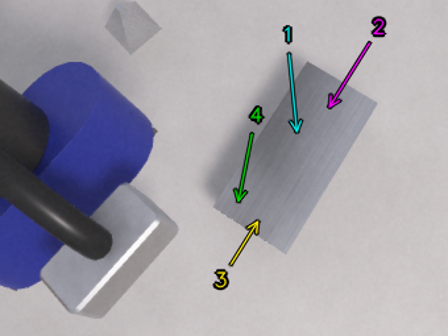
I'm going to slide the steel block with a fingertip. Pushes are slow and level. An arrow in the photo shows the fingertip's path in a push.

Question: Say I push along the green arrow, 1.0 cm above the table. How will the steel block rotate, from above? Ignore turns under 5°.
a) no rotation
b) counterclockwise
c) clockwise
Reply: b
